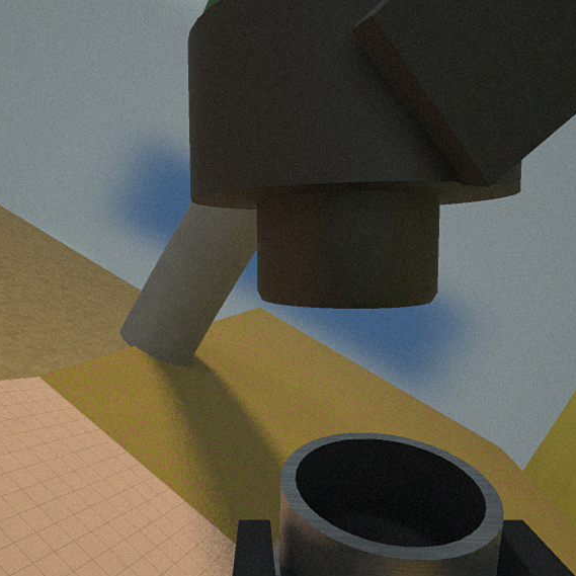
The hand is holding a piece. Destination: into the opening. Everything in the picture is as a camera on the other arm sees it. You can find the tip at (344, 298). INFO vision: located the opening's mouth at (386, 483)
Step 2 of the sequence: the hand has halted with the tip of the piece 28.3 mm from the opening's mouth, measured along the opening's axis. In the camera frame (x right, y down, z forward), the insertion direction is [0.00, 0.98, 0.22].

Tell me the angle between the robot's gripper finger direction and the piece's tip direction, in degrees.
48°
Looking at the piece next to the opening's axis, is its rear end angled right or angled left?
Left
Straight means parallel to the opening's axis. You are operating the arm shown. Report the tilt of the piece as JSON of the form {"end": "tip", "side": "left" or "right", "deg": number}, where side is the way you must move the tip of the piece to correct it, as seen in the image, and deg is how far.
{"end": "tip", "side": "left", "deg": 2}
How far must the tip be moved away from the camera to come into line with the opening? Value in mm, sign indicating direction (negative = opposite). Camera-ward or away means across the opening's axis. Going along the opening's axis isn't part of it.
-0.1
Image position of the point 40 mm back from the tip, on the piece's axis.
(346, 6)
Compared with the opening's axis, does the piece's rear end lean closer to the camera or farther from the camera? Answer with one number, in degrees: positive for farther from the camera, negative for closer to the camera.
7
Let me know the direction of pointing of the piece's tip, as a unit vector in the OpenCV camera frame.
[0.01, 1.00, 0.09]
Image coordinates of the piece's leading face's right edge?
(431, 299)
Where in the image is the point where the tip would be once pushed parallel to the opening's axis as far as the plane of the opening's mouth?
(335, 475)
